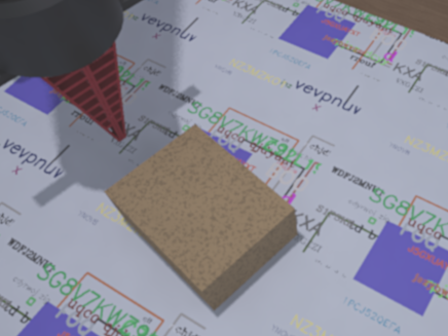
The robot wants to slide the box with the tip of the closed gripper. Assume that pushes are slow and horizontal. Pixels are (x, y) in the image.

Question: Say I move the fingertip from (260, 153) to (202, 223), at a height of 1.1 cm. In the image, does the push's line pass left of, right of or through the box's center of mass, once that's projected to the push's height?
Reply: Through it

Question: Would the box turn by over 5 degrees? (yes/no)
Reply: no
